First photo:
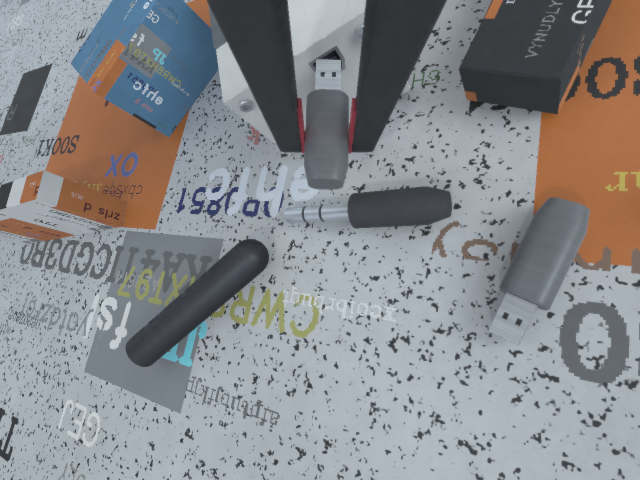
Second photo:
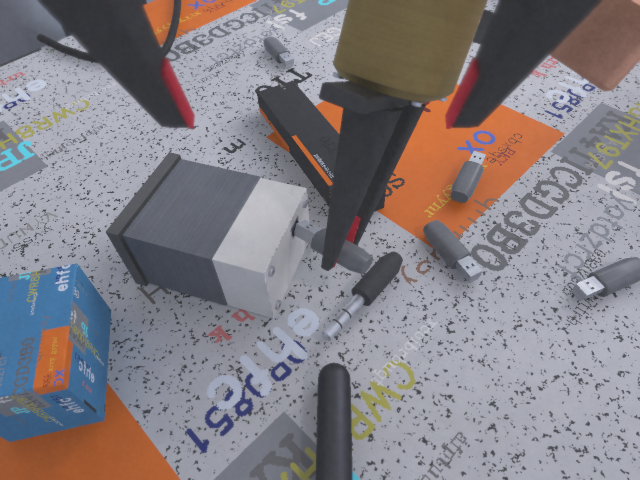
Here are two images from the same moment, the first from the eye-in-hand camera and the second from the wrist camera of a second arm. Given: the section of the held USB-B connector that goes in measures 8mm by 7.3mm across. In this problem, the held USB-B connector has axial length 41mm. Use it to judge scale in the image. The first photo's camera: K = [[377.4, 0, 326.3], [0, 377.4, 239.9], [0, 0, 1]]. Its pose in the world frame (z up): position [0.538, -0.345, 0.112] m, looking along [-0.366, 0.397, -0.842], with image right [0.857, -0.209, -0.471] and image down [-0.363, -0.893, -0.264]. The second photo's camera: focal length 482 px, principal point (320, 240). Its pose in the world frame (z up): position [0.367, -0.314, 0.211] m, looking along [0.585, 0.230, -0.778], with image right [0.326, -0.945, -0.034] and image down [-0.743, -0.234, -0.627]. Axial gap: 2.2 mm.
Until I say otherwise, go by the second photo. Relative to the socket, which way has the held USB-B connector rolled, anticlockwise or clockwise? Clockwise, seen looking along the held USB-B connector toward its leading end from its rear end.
Clockwise

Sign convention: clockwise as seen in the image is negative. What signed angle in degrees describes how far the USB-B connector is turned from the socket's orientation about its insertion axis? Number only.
-28
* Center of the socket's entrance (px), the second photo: (294, 228)
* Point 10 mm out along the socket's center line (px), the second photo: (313, 232)
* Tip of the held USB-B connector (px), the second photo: (298, 227)
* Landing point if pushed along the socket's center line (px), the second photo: (294, 226)

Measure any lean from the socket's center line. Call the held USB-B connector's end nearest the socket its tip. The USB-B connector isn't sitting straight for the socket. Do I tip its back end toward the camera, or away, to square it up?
Away

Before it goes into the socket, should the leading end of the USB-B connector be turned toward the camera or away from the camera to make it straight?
toward
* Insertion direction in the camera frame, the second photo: [-0.94, -0.23, 0.23]
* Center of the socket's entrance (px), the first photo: (329, 64)
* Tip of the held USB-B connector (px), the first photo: (328, 67)
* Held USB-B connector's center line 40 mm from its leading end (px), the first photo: (325, 179)
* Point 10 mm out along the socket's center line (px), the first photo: (335, 86)
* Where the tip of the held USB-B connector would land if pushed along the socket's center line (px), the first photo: (327, 62)

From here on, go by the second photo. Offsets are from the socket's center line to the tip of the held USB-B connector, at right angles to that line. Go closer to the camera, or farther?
Farther.

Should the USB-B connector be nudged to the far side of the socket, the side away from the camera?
Yes
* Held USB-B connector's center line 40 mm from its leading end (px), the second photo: (364, 264)

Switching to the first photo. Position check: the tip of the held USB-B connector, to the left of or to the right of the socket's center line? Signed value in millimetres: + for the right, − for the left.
-0.4

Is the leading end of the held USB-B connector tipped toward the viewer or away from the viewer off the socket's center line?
Toward

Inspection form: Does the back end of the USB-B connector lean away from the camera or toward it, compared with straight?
The back end leans 6° away from the camera.
